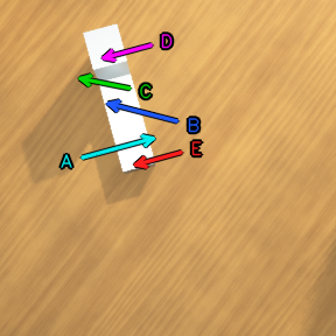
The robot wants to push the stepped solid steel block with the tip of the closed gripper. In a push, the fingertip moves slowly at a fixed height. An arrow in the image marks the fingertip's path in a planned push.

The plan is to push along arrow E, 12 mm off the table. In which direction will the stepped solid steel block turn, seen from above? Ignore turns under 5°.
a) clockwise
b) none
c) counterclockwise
a
